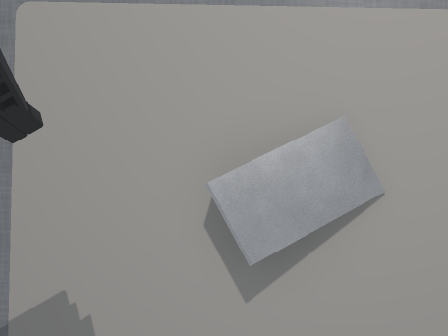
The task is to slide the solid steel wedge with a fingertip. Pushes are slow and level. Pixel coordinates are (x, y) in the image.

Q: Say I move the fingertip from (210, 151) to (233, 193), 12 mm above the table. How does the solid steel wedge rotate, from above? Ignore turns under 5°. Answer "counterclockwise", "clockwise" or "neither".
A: counterclockwise

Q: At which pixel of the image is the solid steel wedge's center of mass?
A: (281, 197)
